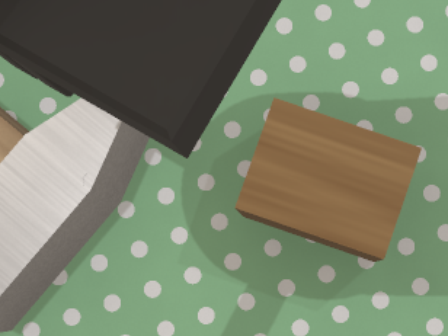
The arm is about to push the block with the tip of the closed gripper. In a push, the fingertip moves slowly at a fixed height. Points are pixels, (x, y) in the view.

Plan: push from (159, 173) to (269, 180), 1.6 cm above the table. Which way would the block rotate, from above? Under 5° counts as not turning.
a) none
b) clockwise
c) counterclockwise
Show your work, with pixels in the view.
In the view, it goes mostly right.
The center of mass is at (326, 184).
The push's line passes through the center of mass.
Pushing right, through the center of mass, slides it with almost no turn.
Answer: a
